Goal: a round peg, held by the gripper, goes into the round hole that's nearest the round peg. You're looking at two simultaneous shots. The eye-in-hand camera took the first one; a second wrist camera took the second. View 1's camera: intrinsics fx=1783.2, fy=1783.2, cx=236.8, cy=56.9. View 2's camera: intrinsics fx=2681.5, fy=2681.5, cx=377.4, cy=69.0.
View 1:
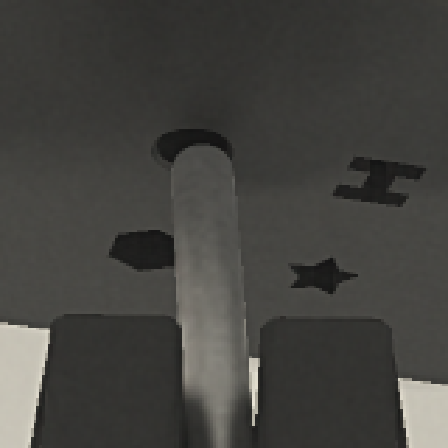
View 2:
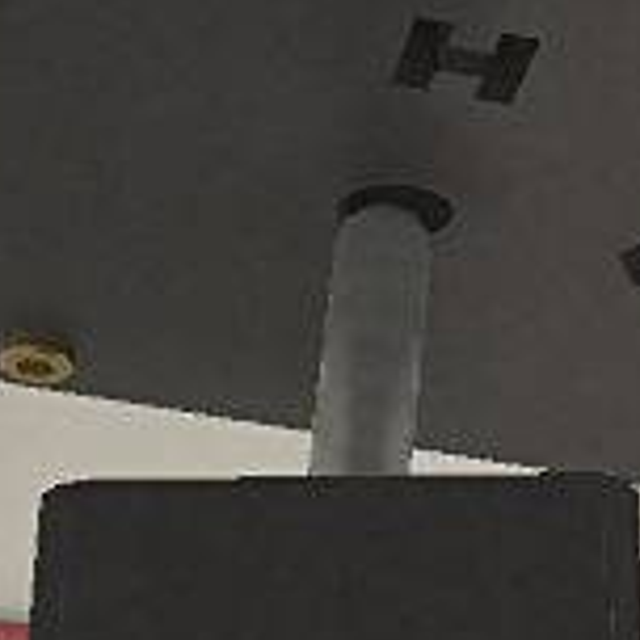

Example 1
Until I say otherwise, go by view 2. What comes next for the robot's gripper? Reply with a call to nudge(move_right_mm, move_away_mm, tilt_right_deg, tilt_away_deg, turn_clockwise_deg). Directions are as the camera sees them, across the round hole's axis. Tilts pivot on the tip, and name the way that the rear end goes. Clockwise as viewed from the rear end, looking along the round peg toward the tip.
nudge(0.6, 0.6, 1, 4, 0)
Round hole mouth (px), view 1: (192, 151)
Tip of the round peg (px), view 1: (200, 150)
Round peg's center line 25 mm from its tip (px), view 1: (219, 442)
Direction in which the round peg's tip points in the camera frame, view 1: [-0.07, -0.79, 0.61]
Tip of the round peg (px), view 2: (387, 213)
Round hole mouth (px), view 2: (398, 216)
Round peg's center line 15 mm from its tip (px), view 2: (359, 465)
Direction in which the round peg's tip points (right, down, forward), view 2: [0.09, -0.79, 0.61]
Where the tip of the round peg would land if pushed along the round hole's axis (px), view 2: (387, 210)
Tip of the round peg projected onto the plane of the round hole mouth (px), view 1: (200, 148)
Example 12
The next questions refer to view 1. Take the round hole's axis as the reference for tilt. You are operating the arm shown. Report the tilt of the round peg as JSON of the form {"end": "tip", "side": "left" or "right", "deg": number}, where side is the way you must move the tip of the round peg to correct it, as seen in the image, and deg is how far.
{"end": "tip", "side": "right", "deg": 4}
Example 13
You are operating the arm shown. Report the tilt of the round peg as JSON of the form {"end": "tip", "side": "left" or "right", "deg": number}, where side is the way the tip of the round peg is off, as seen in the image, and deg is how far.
{"end": "tip", "side": "left", "deg": 4}
